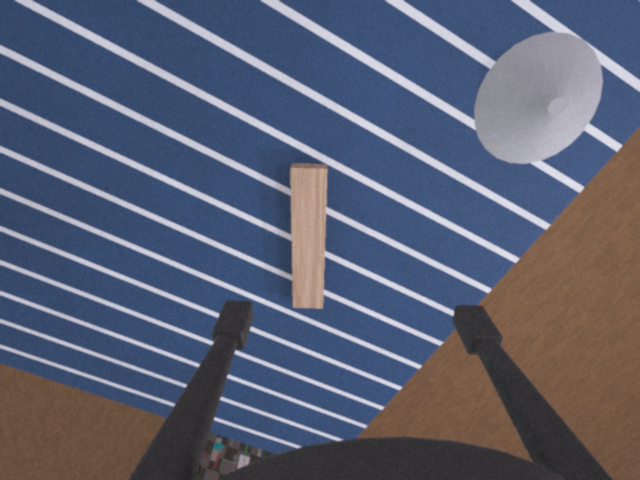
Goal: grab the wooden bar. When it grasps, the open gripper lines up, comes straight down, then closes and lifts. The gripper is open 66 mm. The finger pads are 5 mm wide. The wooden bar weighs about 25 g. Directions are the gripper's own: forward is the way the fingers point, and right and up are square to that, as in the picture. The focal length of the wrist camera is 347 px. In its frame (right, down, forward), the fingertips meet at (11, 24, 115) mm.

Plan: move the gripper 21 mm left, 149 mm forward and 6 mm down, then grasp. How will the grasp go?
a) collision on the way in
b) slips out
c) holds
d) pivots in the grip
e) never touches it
e

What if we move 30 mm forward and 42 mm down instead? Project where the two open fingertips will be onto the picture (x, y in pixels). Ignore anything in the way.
(272, 341) and (415, 344)

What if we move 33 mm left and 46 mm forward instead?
(198, 243) and (345, 246)
